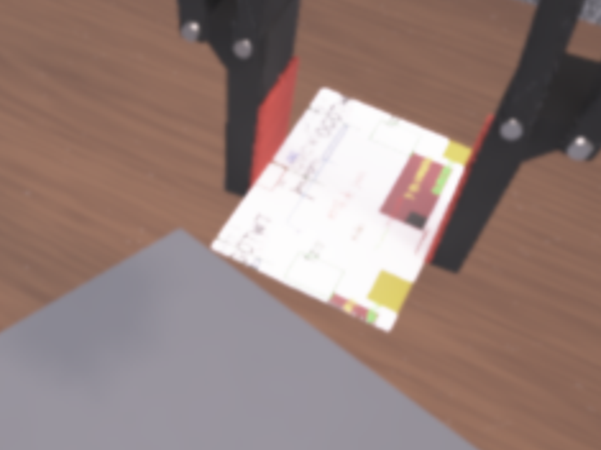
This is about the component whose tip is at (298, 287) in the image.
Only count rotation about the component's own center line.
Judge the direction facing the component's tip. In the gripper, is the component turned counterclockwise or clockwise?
Clockwise
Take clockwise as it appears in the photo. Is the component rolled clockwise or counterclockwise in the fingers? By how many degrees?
Clockwise, 5.7°
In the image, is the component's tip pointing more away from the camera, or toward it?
Toward
